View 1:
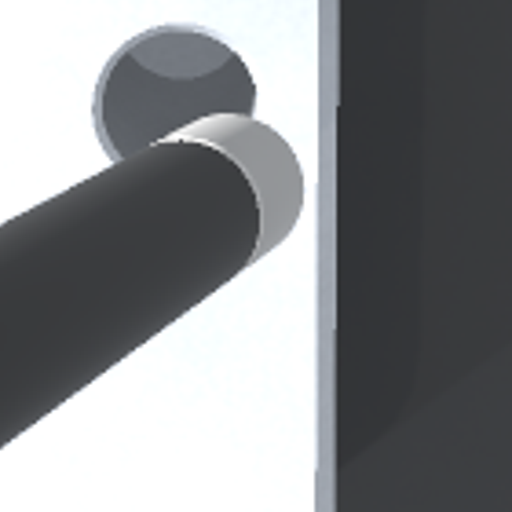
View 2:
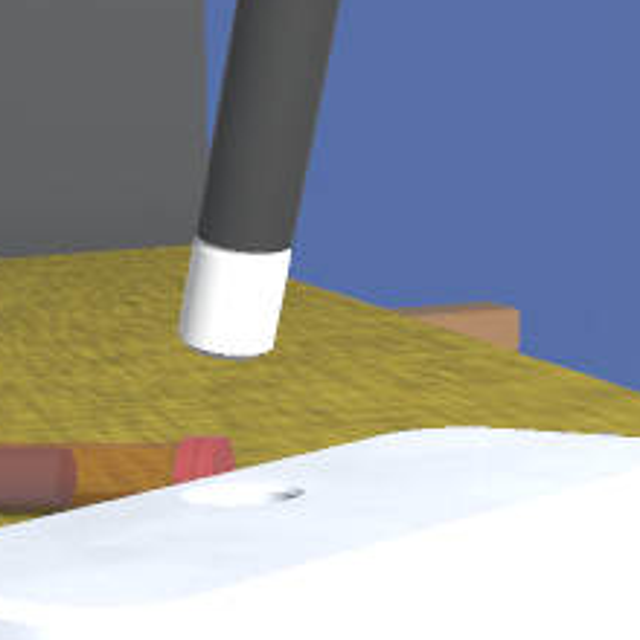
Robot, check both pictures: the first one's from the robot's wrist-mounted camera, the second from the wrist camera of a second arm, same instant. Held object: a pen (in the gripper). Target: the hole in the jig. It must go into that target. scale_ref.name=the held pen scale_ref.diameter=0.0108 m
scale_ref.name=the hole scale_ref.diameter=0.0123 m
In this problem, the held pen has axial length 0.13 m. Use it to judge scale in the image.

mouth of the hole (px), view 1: (179, 108)
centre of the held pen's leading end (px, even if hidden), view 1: (234, 184)
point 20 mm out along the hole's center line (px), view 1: (178, 168)
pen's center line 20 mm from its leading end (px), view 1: (151, 236)
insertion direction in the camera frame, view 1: [0.18, -0.25, 0.95]
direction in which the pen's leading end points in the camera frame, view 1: [0.45, -0.18, 0.87]
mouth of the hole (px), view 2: (242, 493)
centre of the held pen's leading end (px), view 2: (224, 346)
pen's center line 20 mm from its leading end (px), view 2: (255, 176)
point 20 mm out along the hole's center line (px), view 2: (240, 319)
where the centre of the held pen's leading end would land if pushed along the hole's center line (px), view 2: (226, 488)
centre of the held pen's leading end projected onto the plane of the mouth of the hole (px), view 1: (231, 134)

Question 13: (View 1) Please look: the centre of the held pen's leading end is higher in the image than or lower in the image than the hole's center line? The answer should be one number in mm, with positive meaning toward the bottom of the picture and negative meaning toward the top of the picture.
1.9

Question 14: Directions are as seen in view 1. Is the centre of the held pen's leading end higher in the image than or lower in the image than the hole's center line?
lower

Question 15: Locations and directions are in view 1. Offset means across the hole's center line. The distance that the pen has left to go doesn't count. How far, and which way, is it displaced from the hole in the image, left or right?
4.1 mm right

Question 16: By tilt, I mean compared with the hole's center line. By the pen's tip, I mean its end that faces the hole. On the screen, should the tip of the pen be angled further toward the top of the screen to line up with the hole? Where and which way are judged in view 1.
Yes

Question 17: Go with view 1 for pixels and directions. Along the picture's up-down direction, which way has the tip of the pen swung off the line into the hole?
Downward

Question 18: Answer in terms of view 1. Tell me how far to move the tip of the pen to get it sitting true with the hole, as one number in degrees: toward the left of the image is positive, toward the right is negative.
17°

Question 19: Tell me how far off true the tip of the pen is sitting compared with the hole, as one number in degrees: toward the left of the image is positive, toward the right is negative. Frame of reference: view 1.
-17°

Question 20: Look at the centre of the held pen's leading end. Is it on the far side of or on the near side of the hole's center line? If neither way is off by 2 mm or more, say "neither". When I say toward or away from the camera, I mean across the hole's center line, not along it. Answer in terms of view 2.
far side

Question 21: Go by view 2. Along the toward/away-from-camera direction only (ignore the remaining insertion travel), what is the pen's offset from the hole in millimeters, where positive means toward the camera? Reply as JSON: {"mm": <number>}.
{"mm": -4.1}
